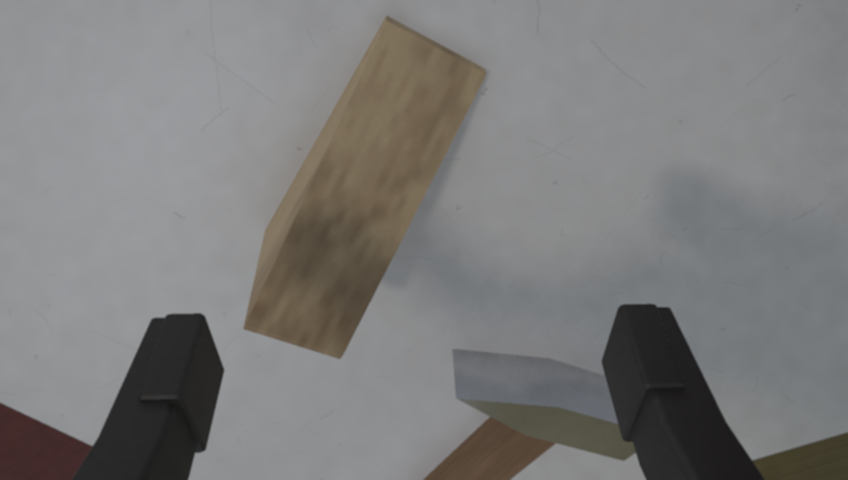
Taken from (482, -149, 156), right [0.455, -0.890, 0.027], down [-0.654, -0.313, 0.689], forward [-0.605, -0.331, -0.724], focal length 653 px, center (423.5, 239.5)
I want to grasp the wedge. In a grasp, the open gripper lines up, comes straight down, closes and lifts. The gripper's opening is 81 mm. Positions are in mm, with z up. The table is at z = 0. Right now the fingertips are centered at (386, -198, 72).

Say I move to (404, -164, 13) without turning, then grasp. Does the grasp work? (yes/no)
no

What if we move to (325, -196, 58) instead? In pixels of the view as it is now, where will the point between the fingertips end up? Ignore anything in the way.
(308, 418)

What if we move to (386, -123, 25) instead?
(106, 79)

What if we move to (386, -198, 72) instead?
(413, 338)

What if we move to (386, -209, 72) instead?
(460, 352)

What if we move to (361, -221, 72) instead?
(453, 423)

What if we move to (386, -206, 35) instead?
(441, 229)

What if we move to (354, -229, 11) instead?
(452, 267)
